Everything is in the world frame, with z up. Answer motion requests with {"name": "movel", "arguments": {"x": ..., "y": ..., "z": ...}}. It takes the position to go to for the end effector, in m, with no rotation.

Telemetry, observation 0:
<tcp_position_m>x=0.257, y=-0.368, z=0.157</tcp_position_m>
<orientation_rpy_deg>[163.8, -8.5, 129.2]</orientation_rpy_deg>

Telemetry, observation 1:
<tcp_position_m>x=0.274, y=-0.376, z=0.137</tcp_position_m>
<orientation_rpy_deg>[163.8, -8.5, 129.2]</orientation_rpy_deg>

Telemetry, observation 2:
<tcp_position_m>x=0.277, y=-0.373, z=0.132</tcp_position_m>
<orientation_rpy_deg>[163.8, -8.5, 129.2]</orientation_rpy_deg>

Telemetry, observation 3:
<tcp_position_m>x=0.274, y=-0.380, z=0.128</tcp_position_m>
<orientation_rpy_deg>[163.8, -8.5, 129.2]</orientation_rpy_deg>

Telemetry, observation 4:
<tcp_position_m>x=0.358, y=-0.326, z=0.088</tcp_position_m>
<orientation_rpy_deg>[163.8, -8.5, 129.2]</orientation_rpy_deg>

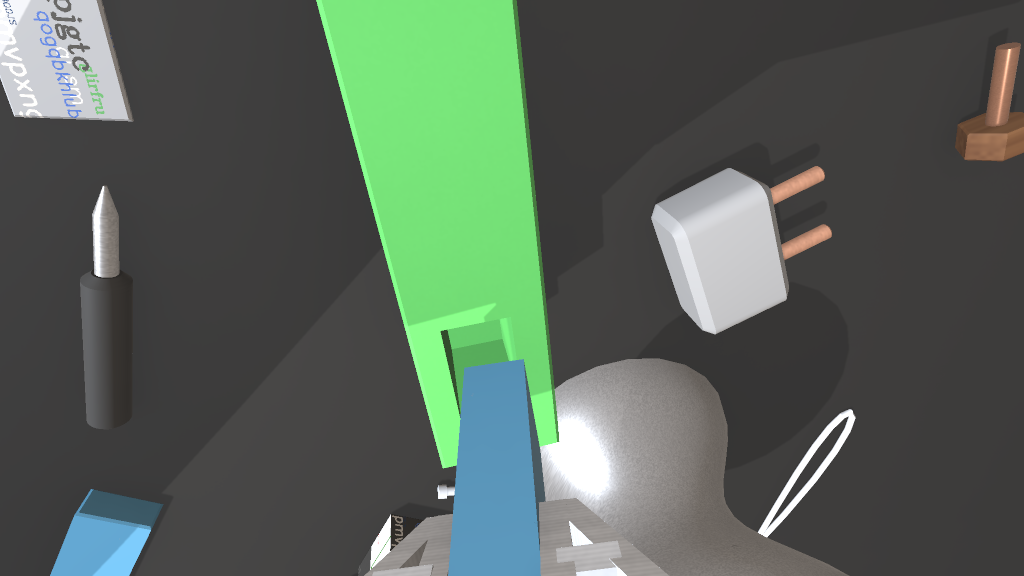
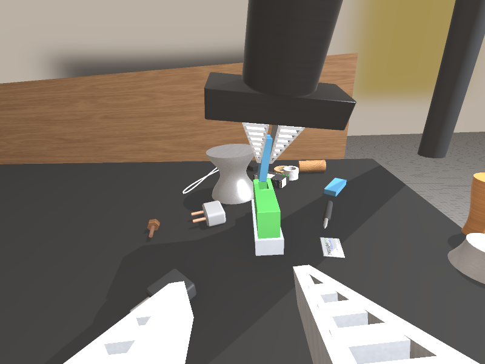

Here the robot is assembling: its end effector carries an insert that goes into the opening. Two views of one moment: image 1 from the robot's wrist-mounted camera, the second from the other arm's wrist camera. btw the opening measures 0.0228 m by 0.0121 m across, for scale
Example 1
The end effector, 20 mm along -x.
{"name": "movel", "arguments": {"x": 0.338, "y": -0.326, "z": 0.088}}
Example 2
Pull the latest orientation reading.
[163.8, -8.5, 129.2]
